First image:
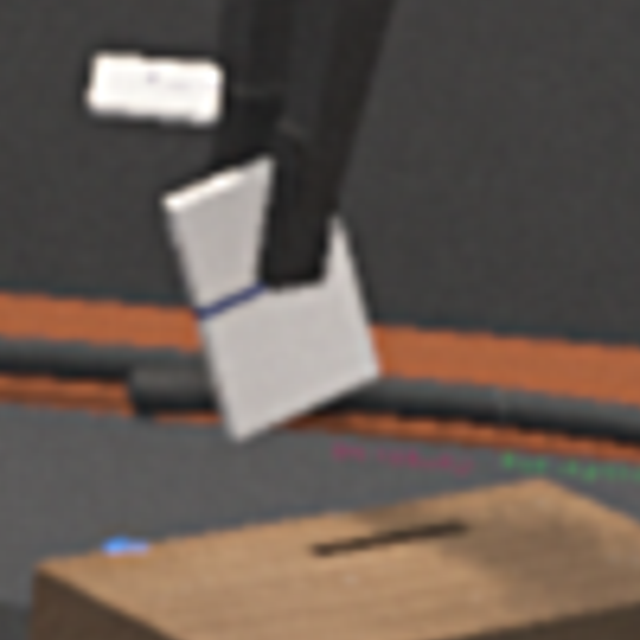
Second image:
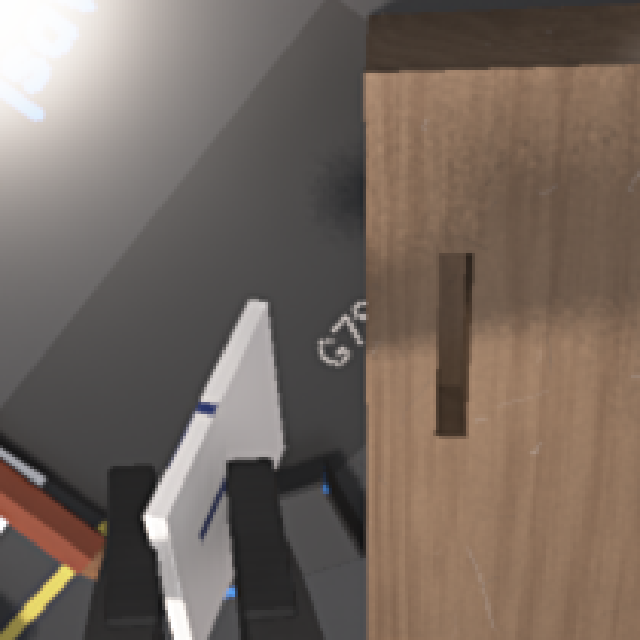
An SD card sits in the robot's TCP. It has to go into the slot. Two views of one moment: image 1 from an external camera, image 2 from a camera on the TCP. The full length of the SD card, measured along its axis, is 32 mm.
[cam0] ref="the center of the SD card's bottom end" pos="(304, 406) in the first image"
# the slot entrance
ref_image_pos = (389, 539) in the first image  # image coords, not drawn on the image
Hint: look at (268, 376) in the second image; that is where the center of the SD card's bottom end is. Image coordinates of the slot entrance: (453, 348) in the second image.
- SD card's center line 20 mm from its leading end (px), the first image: (265, 261)
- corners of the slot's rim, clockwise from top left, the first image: (300, 547), (457, 521), (477, 530), (320, 557)
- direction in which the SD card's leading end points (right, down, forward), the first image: [0.24, 0.93, 0.28]
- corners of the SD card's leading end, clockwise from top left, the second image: (249, 298), (267, 300), (285, 447), (268, 444)
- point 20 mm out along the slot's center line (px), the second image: (463, 438)
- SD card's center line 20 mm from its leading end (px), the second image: (211, 505)
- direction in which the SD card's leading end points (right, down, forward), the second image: [0.37, -0.65, 0.67]
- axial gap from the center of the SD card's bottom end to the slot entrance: 11 mm
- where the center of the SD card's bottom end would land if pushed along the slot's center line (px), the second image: (275, 332)
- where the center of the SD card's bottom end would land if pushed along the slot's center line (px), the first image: (296, 486)
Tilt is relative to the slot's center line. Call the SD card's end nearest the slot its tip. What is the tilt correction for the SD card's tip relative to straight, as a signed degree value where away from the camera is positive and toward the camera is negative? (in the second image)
+14.8°
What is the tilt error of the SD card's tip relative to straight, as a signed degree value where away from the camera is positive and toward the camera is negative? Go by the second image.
-14.8°
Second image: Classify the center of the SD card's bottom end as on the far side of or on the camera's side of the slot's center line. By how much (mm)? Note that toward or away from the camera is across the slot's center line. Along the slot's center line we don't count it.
1 mm to the camera's side
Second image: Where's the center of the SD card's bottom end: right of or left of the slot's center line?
left
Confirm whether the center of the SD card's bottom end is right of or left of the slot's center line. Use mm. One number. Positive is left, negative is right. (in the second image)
22
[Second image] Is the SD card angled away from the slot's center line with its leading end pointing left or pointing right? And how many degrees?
13.1 degrees right
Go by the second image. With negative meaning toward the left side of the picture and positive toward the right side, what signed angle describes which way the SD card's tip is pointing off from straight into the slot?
+13.1°
